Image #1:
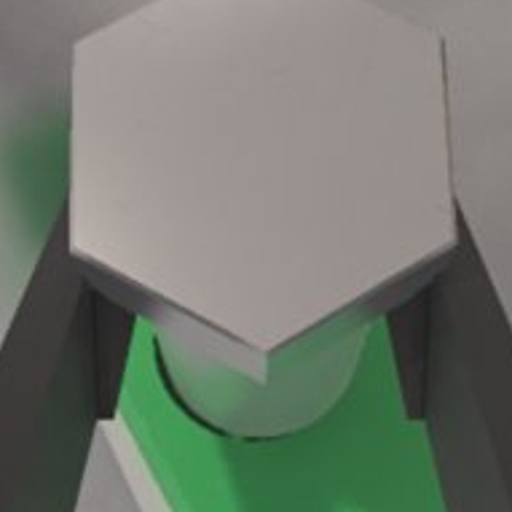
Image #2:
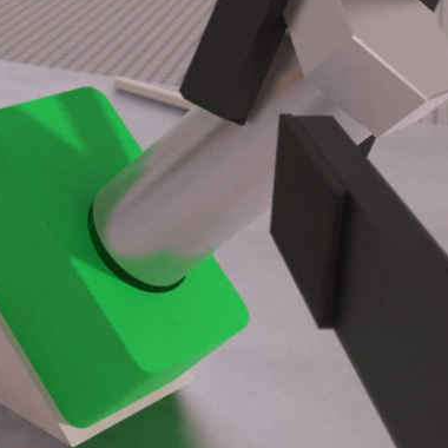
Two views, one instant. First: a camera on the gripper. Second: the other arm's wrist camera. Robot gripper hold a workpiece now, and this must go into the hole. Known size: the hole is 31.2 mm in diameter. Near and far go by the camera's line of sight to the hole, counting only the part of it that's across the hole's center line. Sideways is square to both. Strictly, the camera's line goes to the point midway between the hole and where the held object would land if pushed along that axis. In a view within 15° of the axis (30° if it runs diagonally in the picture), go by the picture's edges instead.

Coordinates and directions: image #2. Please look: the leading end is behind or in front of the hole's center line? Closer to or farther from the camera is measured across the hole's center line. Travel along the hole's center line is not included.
in front

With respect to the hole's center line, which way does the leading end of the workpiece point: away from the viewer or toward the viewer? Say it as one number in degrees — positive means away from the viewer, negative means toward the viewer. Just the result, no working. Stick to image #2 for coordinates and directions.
-5

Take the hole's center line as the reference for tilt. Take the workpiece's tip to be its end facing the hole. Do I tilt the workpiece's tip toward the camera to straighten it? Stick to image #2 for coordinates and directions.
No.

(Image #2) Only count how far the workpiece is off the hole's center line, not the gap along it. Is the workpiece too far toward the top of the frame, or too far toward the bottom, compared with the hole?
Too far toward the top
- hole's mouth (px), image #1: [252, 342]
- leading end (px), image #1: [261, 339]
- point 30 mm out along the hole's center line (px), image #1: [271, 291]
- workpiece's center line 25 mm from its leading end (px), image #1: [261, 300]
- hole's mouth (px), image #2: [139, 239]
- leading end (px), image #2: [141, 233]
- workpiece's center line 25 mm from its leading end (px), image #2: [204, 181]
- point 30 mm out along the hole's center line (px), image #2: [207, 177]
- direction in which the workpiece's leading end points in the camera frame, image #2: [-0.56, 0.54, 0.63]
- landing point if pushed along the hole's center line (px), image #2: [135, 238]
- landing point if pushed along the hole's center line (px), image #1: [259, 343]
